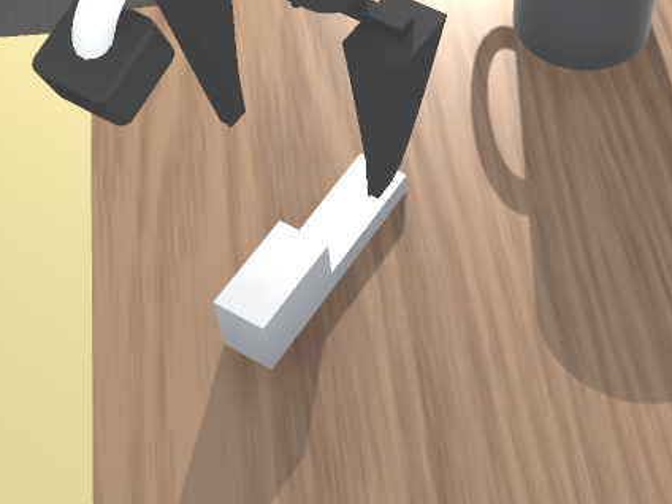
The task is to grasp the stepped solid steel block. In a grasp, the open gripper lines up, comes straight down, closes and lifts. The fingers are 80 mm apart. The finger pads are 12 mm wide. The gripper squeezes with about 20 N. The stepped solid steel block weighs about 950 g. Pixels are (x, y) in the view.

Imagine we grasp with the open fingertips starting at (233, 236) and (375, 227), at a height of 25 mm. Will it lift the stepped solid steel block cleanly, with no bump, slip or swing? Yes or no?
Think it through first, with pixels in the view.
Way in: clear.
The fingers overlap it by 18 mm from their tips.
They only catch its edge, so the first finger pushes it aside.
Answer: No
